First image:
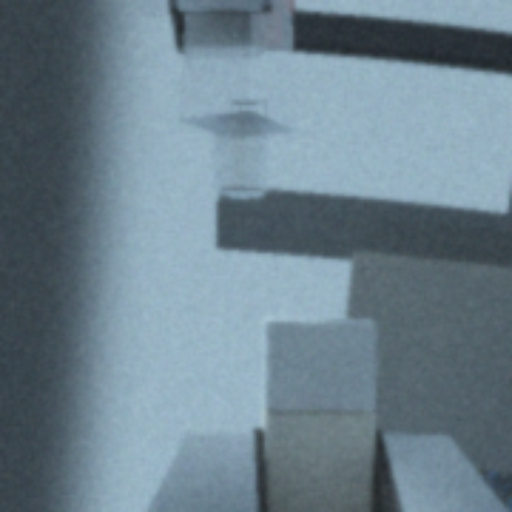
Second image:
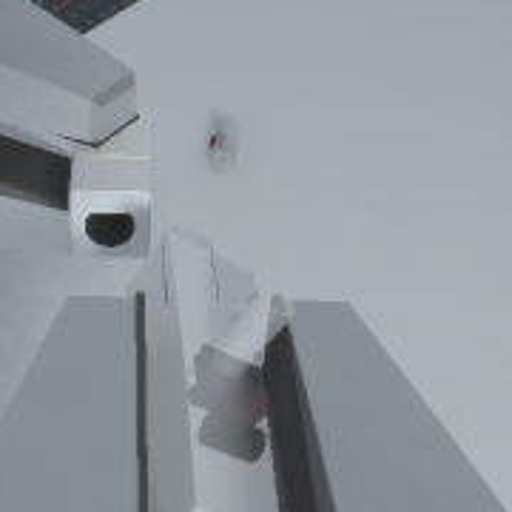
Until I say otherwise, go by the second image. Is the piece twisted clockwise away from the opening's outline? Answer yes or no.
Yes
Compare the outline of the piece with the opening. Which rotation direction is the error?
Clockwise
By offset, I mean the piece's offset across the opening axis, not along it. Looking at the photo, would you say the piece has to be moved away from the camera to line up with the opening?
Yes
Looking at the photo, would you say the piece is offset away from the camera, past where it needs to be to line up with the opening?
No
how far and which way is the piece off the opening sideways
9.1 mm right
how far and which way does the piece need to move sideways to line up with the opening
9.1 mm left
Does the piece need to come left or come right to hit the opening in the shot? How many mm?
Left, 9.1 mm
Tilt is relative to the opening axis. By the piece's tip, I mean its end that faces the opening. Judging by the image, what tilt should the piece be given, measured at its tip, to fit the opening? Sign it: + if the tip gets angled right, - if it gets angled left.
2°
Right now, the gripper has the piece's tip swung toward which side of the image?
Left
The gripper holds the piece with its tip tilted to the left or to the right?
The tip is tilted to the left.
